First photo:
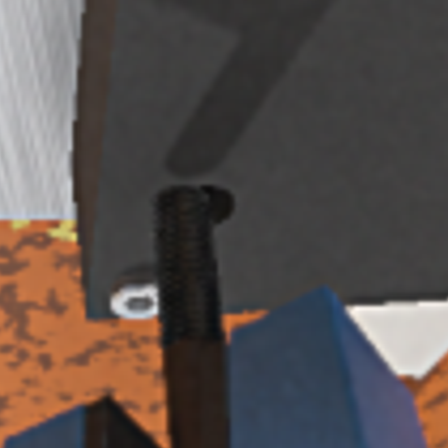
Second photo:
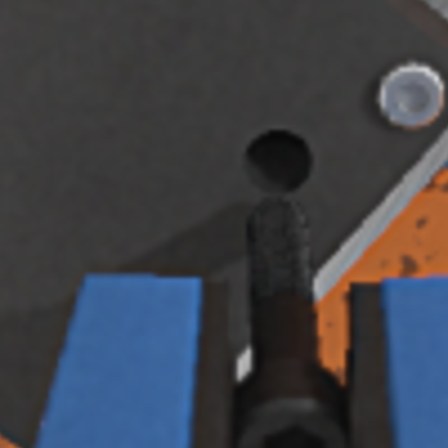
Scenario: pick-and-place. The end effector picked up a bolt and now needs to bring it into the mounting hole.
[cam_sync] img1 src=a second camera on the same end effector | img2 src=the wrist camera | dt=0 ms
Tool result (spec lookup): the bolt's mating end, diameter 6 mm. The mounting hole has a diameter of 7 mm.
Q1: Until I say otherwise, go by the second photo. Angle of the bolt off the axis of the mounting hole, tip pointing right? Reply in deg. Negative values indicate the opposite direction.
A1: -1
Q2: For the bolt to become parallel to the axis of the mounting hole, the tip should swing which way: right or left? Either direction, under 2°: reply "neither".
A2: neither
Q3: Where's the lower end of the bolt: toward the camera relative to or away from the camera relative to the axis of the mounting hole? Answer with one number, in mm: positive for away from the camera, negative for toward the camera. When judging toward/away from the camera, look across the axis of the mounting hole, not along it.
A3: 5.2
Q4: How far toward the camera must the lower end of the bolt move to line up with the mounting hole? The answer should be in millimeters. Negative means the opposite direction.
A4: 5.2
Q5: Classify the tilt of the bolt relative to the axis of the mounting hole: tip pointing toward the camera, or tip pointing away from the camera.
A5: Toward
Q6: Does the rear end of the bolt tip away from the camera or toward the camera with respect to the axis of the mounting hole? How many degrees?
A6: 5° away
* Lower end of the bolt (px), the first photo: (180, 203)
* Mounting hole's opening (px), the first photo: (202, 207)
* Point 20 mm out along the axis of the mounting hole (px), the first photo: (233, 374)
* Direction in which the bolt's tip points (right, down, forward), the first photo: [-0.08, -0.66, 0.74]
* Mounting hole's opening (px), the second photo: (278, 162)
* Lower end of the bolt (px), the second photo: (276, 220)
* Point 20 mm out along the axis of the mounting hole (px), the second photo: (281, 244)
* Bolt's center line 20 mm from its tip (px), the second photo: (284, 330)
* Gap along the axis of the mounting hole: 2.8 mm
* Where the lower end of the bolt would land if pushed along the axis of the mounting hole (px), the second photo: (276, 210)
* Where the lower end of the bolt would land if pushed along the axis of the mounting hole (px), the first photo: (176, 182)
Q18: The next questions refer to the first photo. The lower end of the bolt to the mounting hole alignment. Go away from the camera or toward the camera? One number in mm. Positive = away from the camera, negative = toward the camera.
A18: 4.7
